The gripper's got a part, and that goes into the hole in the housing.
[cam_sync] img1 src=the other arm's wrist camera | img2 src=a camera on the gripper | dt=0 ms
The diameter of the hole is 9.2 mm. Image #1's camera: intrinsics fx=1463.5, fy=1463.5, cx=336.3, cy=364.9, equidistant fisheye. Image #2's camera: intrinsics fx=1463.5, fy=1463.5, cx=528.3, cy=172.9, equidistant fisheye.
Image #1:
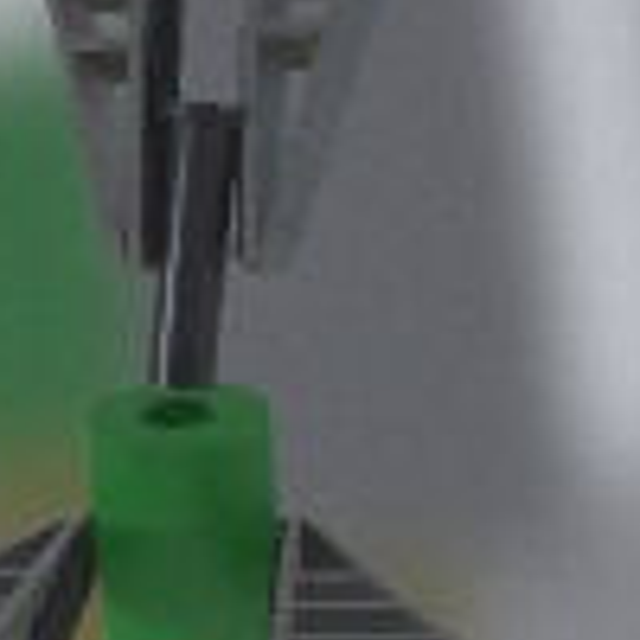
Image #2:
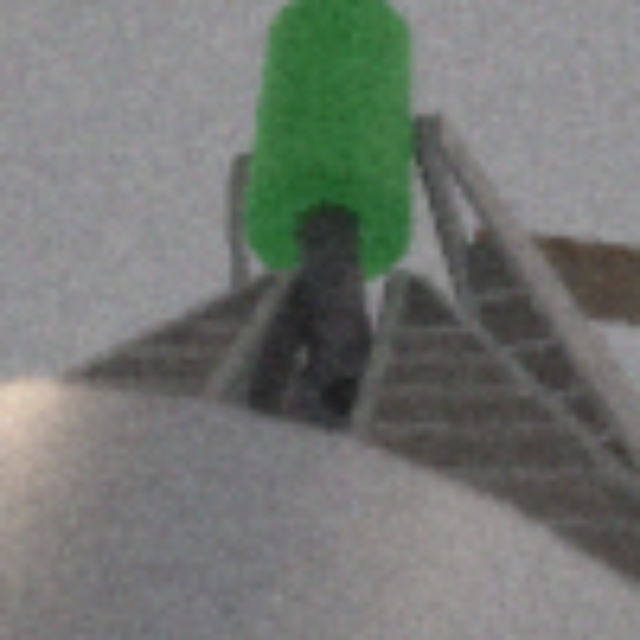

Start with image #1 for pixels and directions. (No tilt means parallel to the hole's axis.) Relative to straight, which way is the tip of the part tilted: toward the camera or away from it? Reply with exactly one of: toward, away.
toward

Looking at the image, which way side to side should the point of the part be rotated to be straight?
Right
